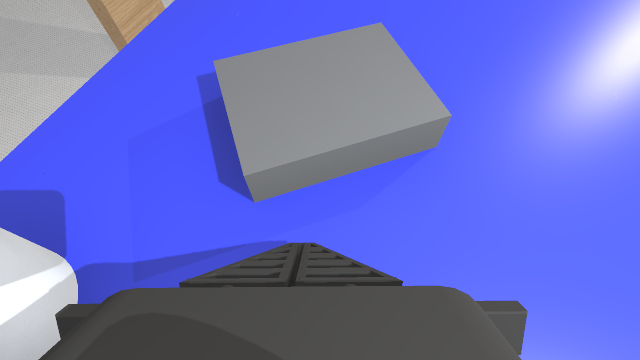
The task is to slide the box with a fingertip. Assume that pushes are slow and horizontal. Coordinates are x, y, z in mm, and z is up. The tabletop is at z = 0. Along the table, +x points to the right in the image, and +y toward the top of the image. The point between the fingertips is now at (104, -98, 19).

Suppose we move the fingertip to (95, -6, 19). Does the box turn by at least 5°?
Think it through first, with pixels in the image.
The push goes from (302, 249) to (292, 101).
In the image, it goes mostly up.
The center of mass is at (324, 103). Projected to the push's height, it's at (324, 98).
The push's line passes left of the center of mass.
Pushing up, left of the center of mass, turns it clockwise.
Answer: Yes.
